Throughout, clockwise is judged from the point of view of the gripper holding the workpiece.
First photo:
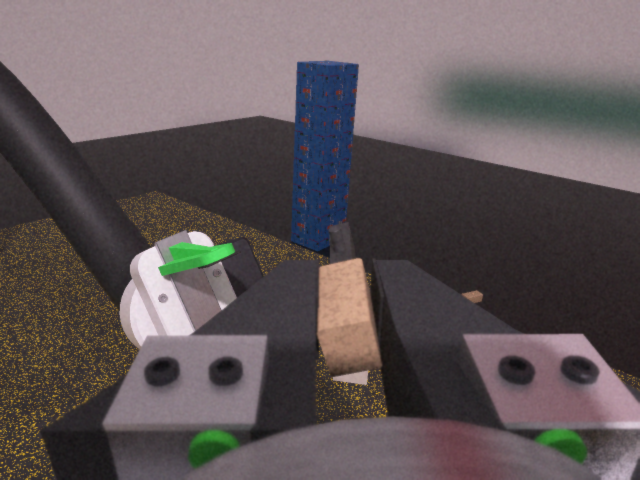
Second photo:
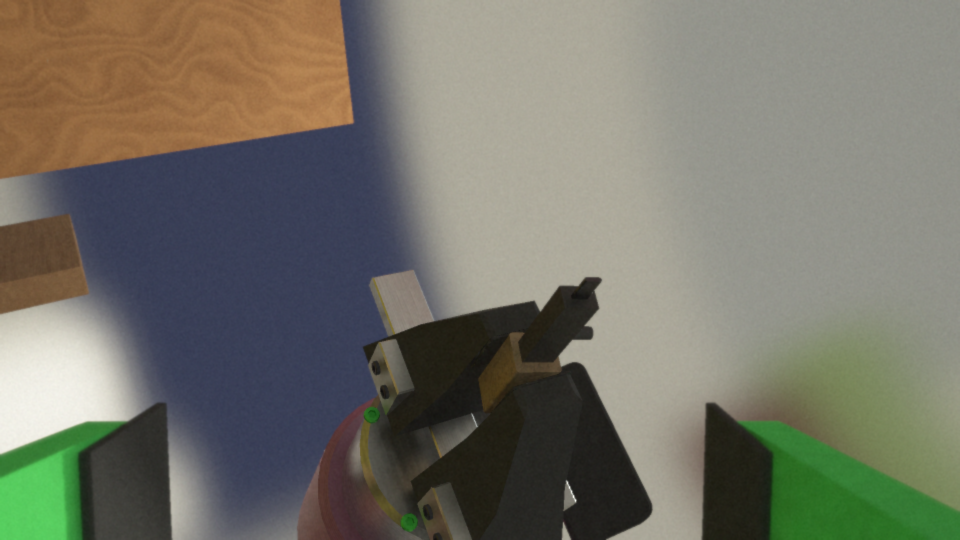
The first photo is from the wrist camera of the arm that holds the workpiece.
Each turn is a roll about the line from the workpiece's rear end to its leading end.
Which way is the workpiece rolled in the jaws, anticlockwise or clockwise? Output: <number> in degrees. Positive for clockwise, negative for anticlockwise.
-15
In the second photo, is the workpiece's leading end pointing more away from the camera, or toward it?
toward
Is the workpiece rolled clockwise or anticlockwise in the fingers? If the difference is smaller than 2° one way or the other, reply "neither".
anticlockwise
